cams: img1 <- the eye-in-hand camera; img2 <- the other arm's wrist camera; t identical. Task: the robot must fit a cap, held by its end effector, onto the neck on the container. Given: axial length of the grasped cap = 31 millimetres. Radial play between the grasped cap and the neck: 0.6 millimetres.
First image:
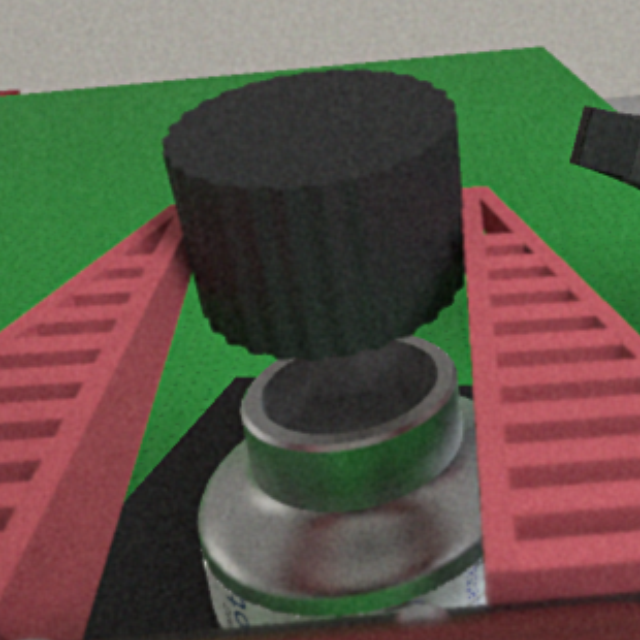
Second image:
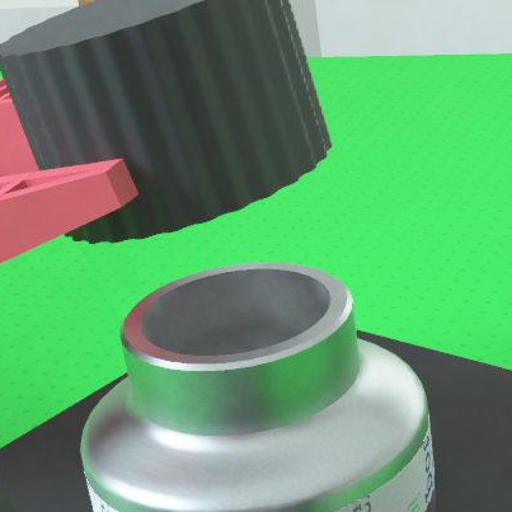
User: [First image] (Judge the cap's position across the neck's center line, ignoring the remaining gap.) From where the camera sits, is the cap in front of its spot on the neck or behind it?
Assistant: in front
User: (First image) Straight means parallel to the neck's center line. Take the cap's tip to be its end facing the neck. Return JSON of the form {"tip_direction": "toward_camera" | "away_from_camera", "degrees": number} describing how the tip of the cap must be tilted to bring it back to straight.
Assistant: {"tip_direction": "toward_camera", "degrees": 10}
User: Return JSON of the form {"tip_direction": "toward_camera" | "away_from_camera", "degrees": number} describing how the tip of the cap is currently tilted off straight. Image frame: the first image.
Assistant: {"tip_direction": "away_from_camera", "degrees": 10}
